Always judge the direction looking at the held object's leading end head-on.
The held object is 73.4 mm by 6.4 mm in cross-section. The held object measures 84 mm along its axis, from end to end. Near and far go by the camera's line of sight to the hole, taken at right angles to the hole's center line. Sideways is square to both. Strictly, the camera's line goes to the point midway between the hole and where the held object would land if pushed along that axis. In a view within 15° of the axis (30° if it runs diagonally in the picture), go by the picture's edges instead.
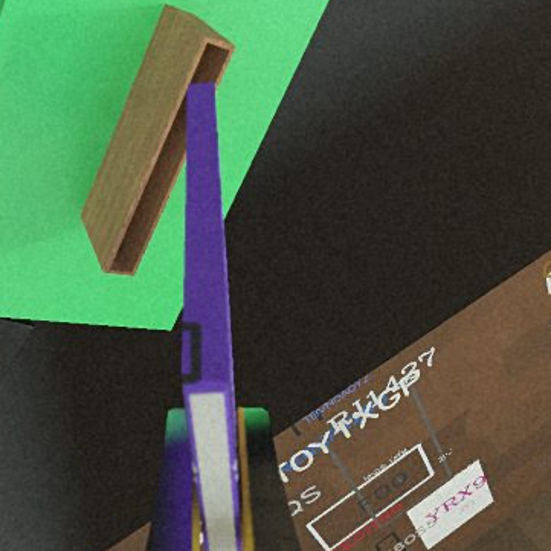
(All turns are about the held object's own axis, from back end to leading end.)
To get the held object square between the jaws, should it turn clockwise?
No
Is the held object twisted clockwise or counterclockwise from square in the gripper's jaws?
Clockwise
